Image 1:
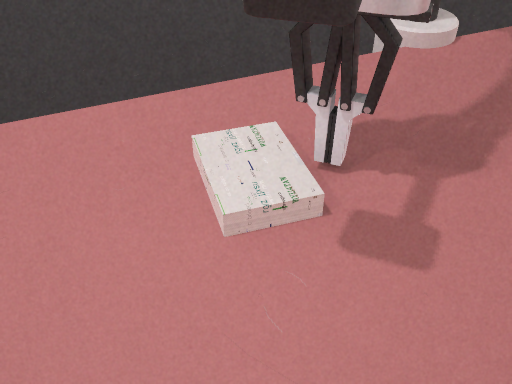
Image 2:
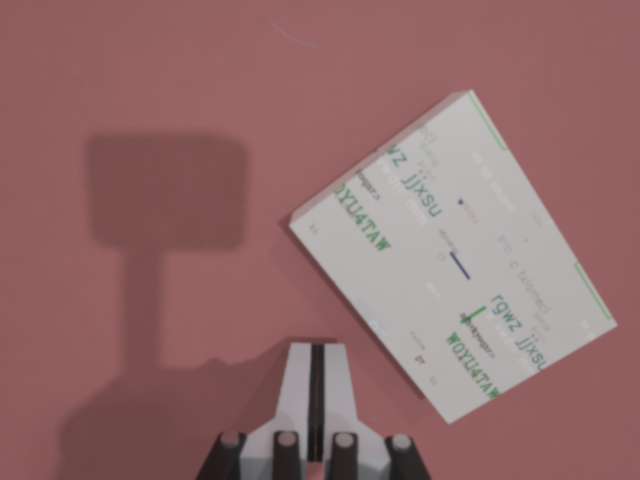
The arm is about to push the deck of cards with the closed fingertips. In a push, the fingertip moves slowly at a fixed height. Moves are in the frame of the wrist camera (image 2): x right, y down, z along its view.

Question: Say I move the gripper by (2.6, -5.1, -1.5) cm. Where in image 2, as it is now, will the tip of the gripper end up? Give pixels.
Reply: (392, 224)

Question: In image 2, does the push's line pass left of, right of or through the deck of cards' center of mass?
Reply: Left of it

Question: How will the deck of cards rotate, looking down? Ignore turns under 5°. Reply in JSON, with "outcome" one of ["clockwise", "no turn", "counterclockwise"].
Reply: {"outcome": "clockwise"}
